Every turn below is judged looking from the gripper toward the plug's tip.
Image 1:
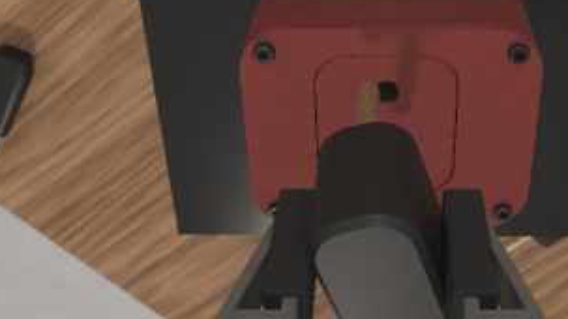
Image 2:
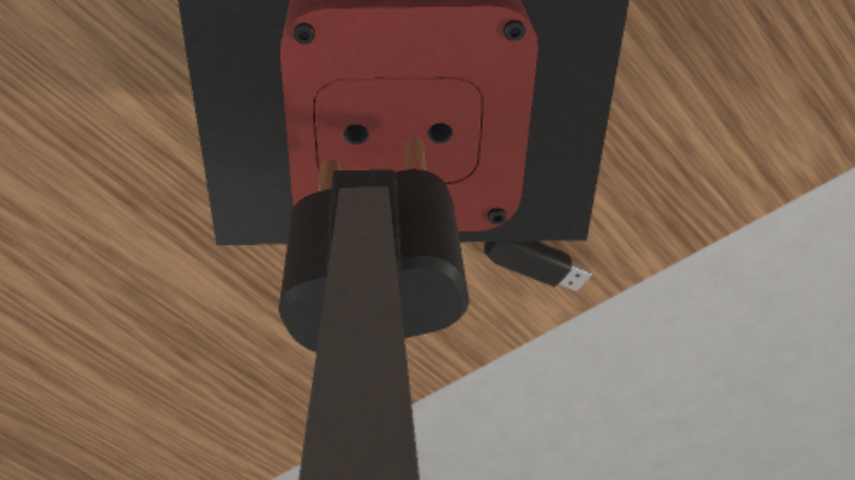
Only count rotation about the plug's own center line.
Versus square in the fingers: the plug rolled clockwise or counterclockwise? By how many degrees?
counterclockwise, 17 degrees
